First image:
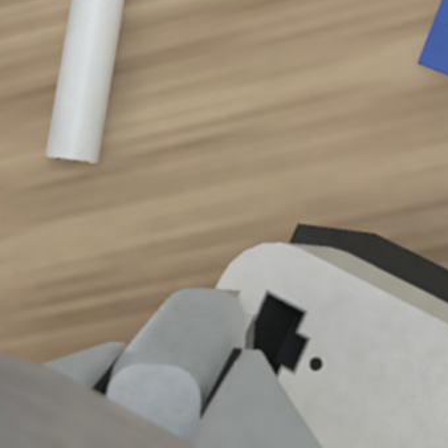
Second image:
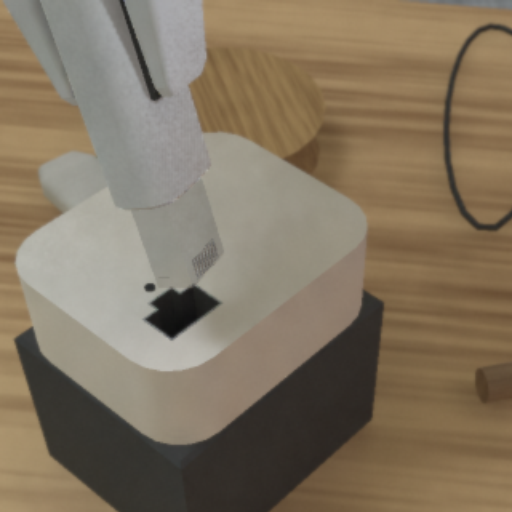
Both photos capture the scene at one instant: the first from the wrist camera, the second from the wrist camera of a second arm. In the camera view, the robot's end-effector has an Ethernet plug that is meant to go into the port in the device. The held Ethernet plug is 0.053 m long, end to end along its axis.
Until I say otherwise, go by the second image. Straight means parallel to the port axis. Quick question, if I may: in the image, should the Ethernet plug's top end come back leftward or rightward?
It should come back 11° rightward.
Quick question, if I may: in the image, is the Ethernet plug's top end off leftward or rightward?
It is off 11° leftward.
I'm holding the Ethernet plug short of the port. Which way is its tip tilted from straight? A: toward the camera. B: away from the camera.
A
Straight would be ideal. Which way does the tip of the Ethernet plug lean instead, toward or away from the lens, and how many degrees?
Toward the lens, 18°
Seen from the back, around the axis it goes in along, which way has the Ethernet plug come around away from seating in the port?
Counterclockwise
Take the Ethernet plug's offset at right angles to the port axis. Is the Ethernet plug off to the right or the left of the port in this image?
The right
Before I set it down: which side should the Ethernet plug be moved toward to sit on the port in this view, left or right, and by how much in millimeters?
Left, 2.3 millimeters
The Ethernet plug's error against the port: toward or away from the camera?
Toward
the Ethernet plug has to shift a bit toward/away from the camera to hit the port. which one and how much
away, 2.9 mm
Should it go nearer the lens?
No
